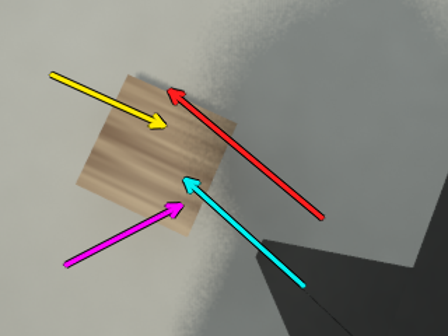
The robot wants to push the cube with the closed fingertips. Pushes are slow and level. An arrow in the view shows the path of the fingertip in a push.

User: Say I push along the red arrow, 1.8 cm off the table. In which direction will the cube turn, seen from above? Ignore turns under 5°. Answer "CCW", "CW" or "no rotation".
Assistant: CCW
